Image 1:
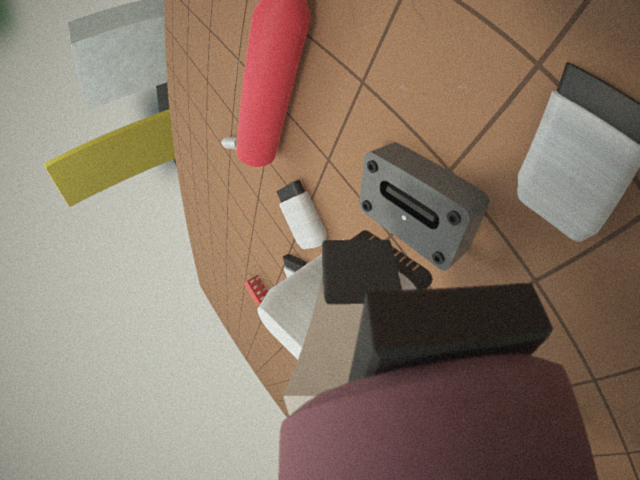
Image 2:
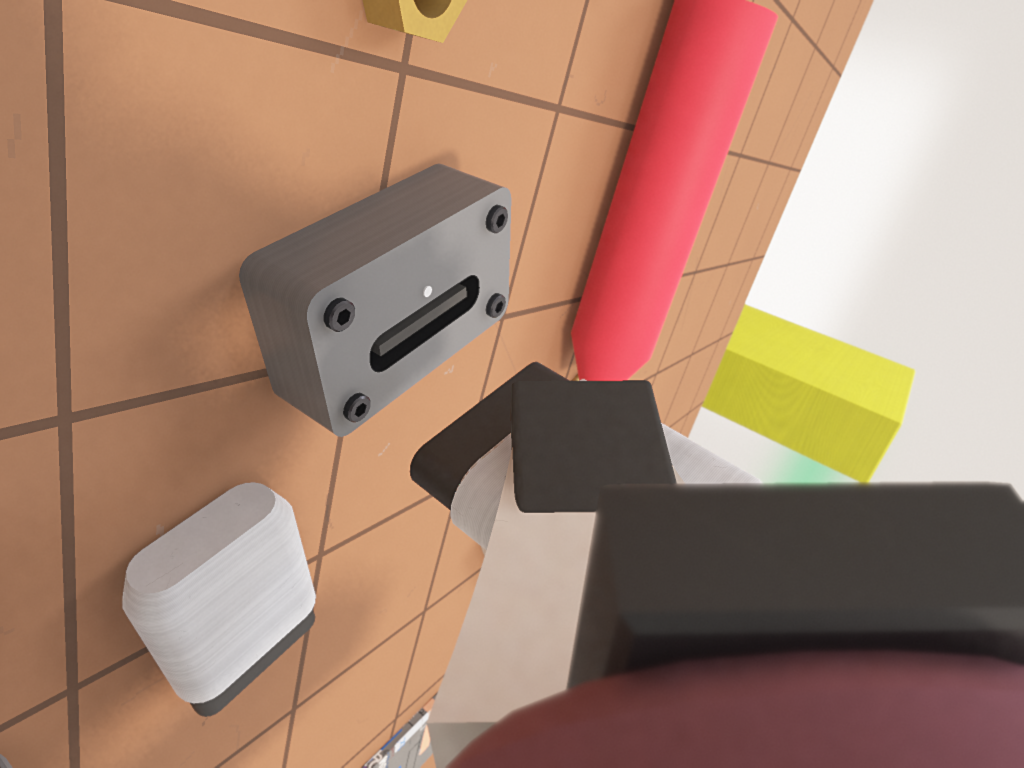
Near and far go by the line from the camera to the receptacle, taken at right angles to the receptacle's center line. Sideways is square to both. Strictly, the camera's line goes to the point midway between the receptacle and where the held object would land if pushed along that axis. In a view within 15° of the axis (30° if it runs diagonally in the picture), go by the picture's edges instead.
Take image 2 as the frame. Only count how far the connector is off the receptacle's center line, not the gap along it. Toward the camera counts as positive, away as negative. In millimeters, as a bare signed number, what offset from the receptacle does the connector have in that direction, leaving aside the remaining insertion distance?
10.5

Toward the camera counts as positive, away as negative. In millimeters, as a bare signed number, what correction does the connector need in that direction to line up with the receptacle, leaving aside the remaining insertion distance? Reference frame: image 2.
-10.5

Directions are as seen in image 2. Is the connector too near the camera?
Yes

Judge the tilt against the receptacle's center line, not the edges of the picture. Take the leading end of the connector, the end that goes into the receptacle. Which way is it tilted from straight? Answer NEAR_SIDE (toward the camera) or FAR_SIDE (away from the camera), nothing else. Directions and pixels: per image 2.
FAR_SIDE

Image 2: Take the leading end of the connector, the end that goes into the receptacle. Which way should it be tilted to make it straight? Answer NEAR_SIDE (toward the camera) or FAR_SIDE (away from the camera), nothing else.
NEAR_SIDE

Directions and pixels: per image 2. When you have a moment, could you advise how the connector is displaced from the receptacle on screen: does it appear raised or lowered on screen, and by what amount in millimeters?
Lowered, 10.5 mm

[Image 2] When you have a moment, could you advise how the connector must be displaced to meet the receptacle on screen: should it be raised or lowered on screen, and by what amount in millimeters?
Raised, 10.5 mm

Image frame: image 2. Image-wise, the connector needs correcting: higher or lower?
Higher

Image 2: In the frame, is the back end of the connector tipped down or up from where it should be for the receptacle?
down

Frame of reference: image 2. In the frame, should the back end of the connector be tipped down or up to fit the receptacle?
up
